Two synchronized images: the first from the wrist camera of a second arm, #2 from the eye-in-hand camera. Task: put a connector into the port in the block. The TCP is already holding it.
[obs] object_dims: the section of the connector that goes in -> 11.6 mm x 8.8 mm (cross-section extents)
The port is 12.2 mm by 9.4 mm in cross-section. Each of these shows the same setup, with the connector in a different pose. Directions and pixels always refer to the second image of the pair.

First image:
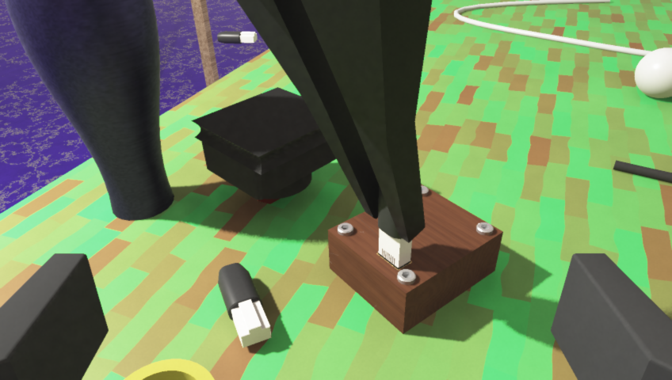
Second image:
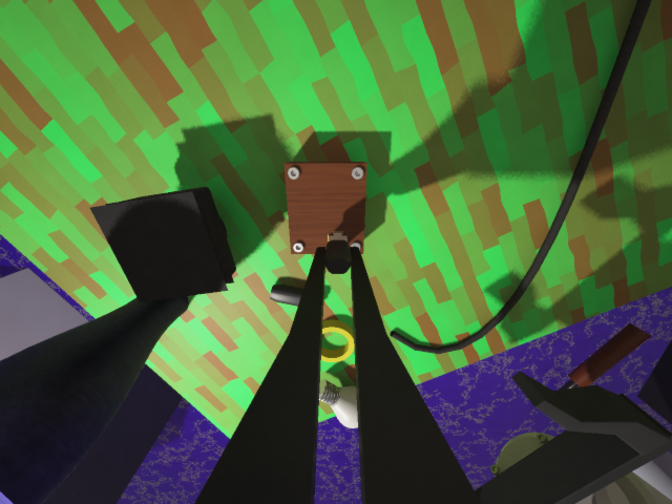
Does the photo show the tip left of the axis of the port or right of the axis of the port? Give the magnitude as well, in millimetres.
0 mm

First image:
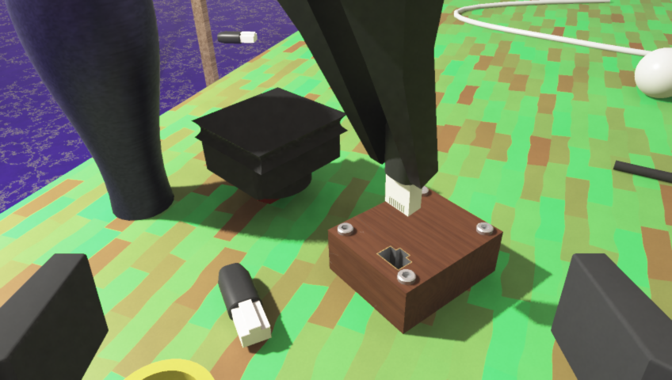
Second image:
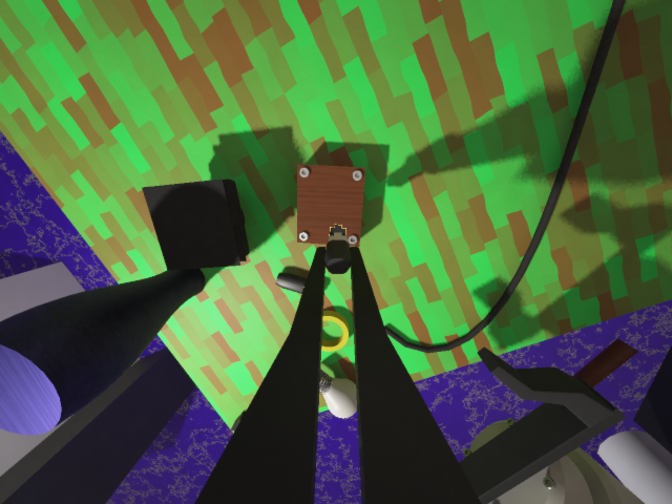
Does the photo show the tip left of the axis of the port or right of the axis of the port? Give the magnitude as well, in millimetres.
Right, 2 mm

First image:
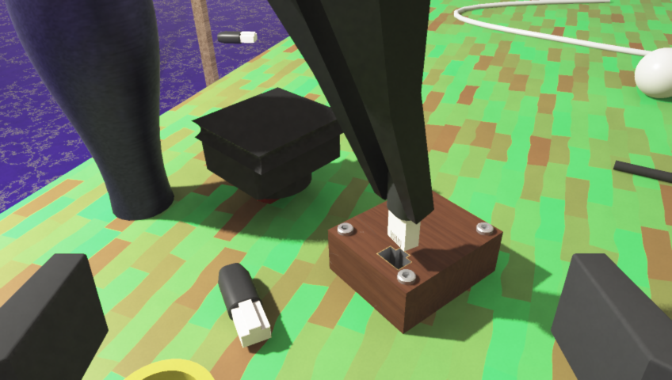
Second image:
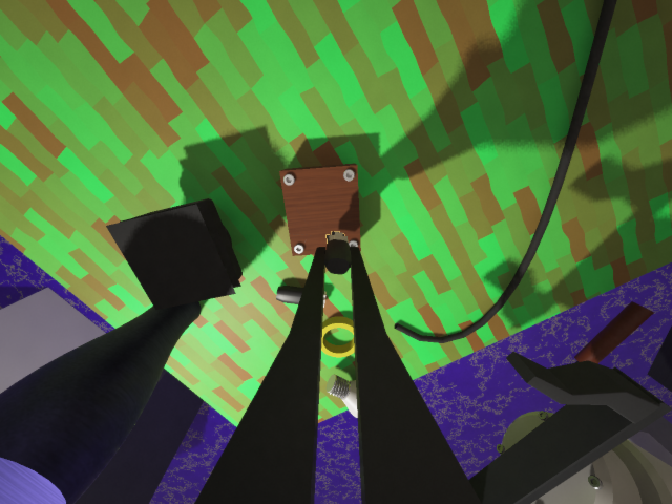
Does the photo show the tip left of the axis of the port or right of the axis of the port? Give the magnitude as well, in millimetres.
Right, 1 mm

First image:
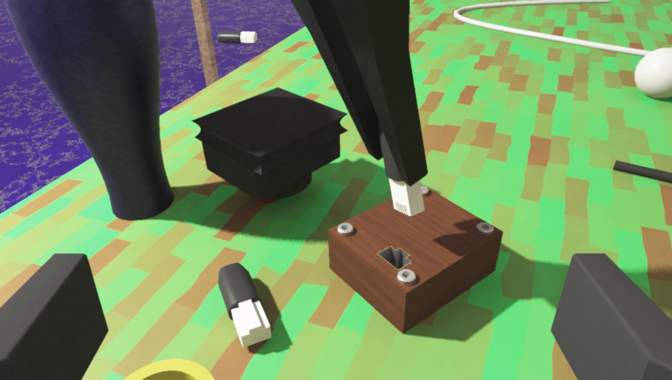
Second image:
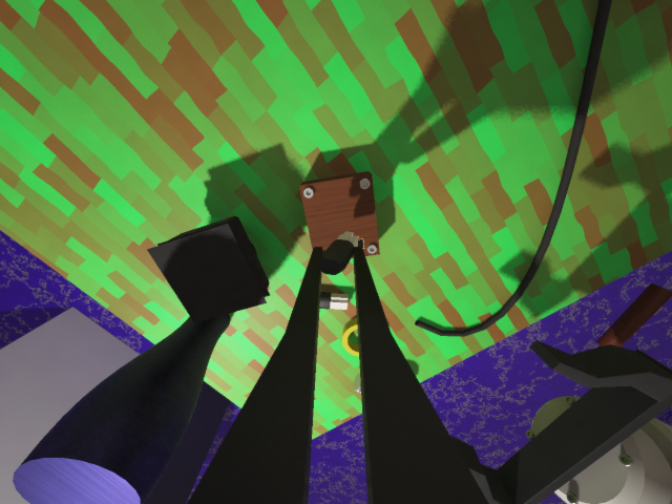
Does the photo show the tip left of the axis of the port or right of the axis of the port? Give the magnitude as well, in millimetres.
Left, 3 mm

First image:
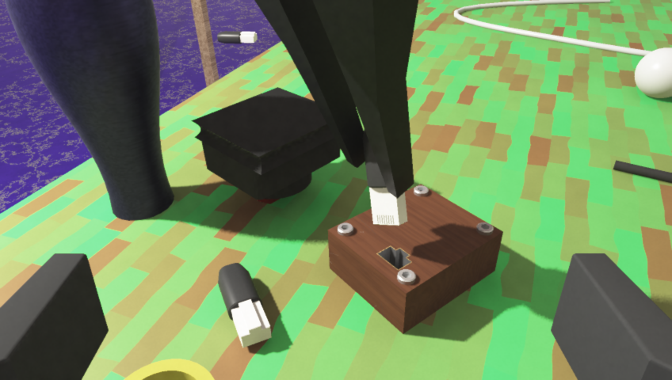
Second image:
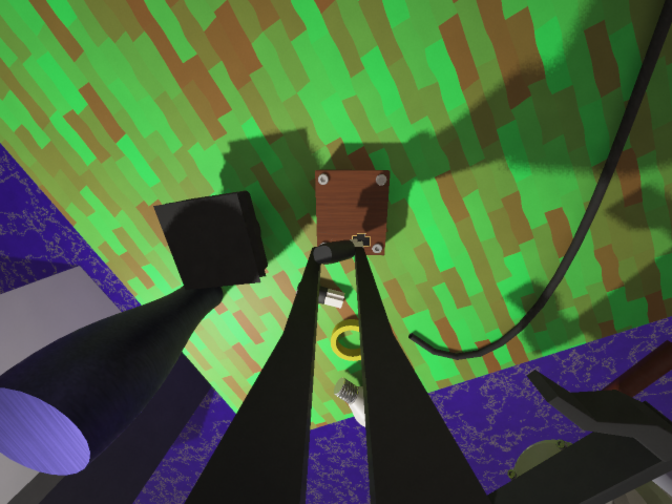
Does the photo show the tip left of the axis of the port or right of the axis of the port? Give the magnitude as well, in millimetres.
Left, 3 mm
